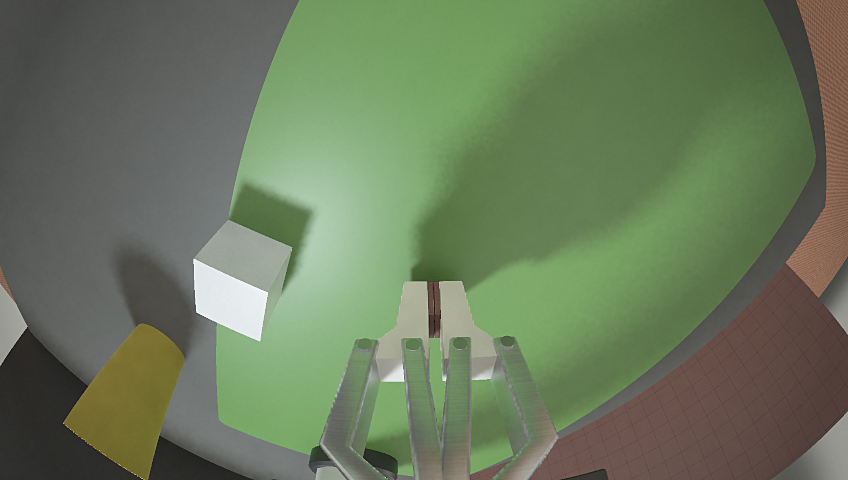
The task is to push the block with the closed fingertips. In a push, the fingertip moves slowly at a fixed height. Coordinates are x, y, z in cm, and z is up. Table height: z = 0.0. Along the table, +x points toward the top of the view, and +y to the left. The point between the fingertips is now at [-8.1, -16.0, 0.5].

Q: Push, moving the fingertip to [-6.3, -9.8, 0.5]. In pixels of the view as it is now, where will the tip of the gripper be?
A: [277, 258]

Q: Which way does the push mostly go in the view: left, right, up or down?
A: left

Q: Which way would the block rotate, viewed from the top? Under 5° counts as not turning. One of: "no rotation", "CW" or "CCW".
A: CCW

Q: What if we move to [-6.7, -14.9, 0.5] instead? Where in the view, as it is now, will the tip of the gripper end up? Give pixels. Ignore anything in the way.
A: [403, 268]

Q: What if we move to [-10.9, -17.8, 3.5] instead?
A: [475, 391]
